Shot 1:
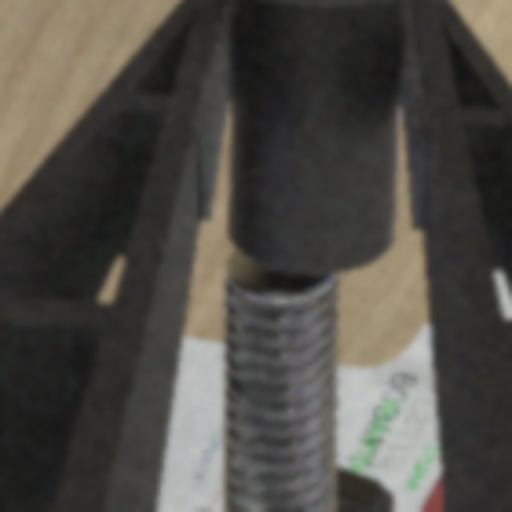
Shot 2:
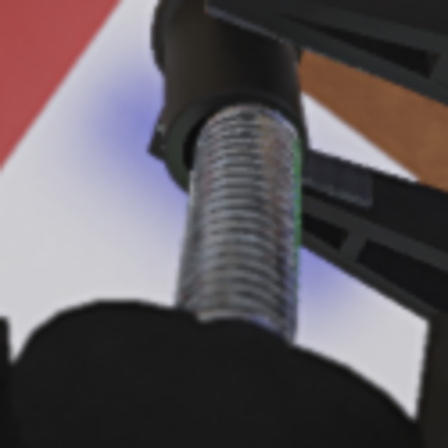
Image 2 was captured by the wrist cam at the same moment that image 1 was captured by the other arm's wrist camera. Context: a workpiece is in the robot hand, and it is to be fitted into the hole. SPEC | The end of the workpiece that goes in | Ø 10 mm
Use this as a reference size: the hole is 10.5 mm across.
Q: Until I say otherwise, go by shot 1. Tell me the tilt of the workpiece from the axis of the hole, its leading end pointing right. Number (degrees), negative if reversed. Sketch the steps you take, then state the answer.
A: Leading end at (281, 262)
20 mm back along its center line: (279, 481)
If it were straight, that would be at (273, 495)
The difference has a component of 5.7 px right
At about 11.68 px/mm, that's 5.7 / 11.68 = 0.5 mm
Its tail end leans asin(0.5 / 20) = 1° that way, so its leading end points left
=> -1
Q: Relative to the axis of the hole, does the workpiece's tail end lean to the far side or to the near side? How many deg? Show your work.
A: Leading end at (281, 262)
20 mm back along its center line: (279, 481)
If it were straight, that would be at (273, 495)
The difference has a component of 13.8 px to the far side
At about 7.67 px/mm, that's 13.8 / 7.67 = 1.8 mm
Its tail end leans asin(1.8 / 20) = 5° that way, so its leading end points to the near side
=> 5° to the far side
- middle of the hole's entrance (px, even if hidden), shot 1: (310, 235)
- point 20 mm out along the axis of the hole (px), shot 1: (302, 468)
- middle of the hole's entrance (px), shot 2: (236, 152)
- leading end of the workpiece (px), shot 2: (248, 146)
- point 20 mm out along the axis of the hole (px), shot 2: (245, 283)
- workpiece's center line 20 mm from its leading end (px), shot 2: (237, 278)
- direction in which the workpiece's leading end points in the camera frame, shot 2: [0.09, -0.46, 0.88]
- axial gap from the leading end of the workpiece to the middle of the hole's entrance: 2.3 mm
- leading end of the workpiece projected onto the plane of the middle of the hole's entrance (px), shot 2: (247, 133)
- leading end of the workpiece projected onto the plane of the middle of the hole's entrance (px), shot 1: (282, 235)
